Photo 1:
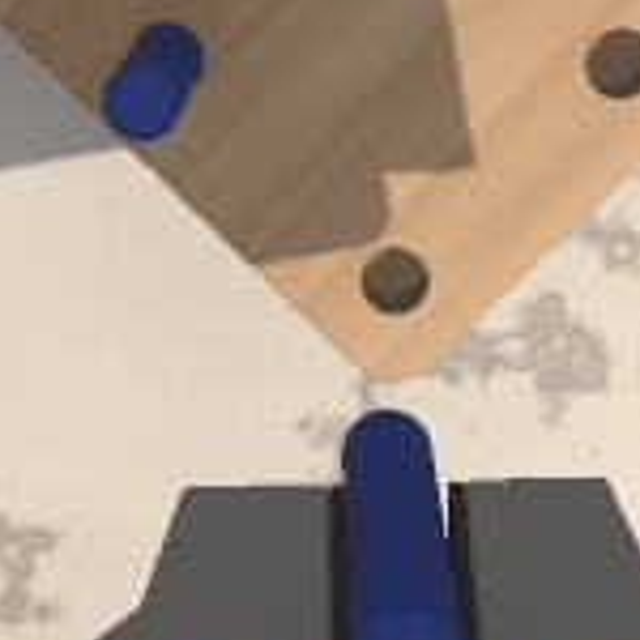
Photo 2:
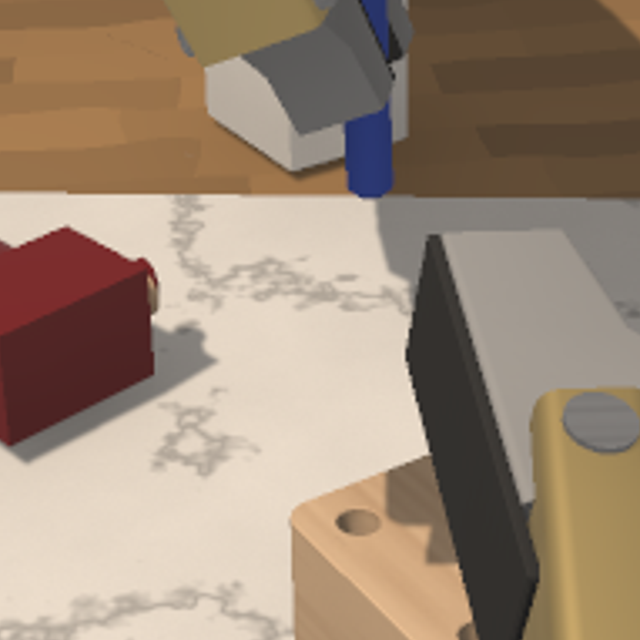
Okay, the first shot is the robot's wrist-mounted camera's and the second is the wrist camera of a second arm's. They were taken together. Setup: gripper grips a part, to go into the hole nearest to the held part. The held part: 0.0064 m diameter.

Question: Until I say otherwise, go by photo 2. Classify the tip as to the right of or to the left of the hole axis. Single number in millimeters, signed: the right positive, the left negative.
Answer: 2.0

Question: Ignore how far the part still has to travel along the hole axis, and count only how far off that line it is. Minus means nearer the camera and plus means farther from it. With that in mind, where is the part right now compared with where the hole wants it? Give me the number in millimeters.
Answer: +1.7 mm
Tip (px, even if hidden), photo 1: (386, 446)
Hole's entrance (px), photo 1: (394, 281)
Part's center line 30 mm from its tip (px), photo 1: (405, 630)
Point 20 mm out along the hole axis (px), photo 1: (400, 336)
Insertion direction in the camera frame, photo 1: [-0.06, -0.31, 0.95]
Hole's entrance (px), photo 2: (358, 521)
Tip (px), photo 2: (370, 192)
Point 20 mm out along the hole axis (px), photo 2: (357, 410)
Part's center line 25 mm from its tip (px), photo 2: (363, 24)
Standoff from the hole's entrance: 54.8 mm
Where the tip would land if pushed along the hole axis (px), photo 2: (372, 514)
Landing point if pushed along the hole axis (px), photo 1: (373, 265)

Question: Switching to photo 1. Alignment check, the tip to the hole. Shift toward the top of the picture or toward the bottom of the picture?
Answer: Down

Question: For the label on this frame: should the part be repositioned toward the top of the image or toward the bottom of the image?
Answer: Bottom

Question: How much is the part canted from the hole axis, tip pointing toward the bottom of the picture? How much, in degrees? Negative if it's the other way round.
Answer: -1.7
